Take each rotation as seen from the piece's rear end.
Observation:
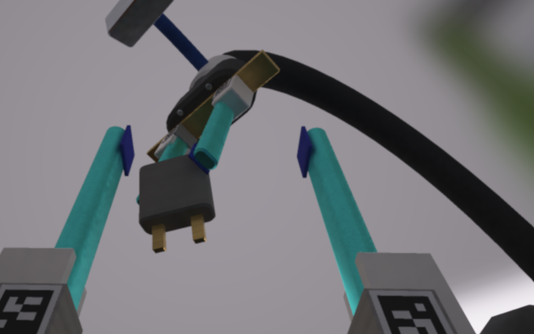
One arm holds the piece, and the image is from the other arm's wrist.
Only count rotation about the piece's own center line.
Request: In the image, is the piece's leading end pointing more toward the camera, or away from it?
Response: toward
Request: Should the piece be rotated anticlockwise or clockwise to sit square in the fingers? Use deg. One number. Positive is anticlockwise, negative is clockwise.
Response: -31
